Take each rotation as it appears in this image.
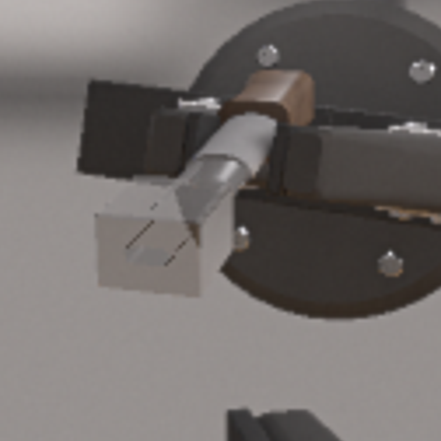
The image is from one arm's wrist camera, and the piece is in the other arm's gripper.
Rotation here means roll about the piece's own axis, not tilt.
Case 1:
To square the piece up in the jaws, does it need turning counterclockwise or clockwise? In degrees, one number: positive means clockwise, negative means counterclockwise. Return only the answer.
5
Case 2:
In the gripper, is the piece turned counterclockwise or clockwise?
Counterclockwise
